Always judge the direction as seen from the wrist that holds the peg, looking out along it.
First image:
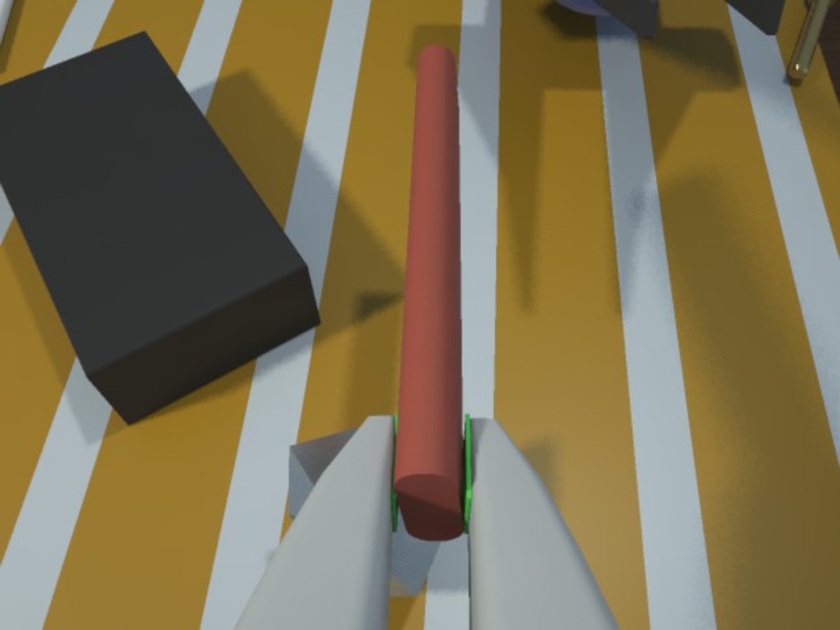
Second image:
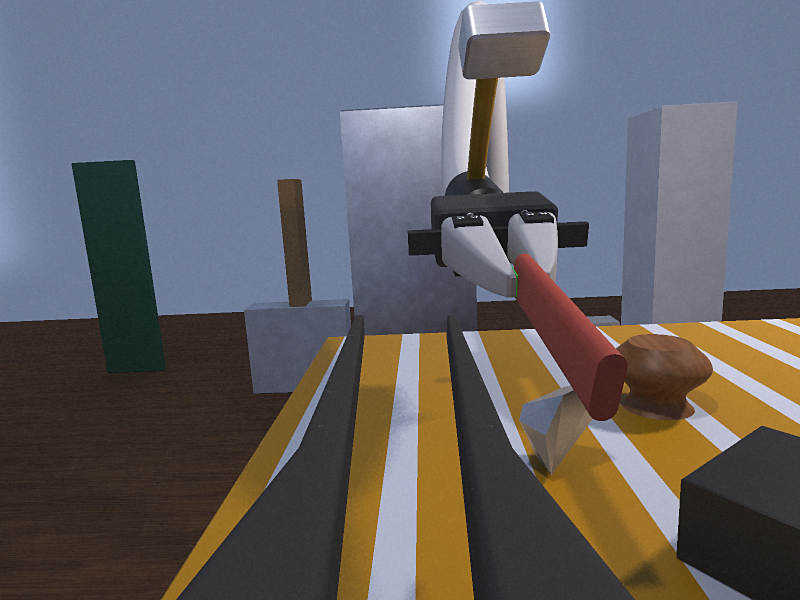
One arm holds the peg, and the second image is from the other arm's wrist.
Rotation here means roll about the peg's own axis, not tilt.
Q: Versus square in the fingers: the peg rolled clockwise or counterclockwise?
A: counterclockwise

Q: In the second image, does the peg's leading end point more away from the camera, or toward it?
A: toward
